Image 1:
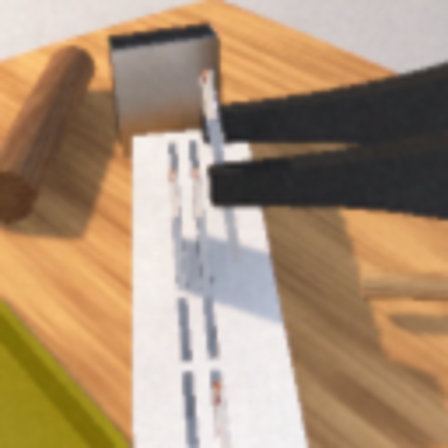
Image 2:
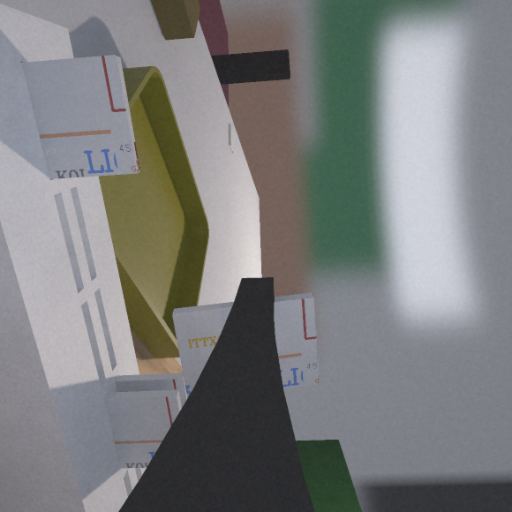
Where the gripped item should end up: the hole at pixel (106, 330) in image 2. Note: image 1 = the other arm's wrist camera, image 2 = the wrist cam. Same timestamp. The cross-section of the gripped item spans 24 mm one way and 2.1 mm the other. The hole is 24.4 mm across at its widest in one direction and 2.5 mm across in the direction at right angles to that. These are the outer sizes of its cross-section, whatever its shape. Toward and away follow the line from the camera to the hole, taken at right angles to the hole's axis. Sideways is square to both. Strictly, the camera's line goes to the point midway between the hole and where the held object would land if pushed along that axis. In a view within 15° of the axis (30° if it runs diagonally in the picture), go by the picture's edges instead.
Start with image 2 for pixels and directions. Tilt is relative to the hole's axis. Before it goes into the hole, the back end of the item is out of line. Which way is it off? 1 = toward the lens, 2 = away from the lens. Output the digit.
2
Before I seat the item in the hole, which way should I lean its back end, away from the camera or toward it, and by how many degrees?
Toward the camera, by 4 degrees.
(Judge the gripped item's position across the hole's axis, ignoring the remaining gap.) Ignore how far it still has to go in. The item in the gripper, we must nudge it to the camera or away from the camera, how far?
Away from the camera, 9.7 mm.
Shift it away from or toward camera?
Away
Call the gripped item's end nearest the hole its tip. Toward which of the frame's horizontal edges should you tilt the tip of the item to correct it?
Toward the top edge
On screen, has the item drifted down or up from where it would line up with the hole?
Down
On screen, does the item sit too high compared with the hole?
No
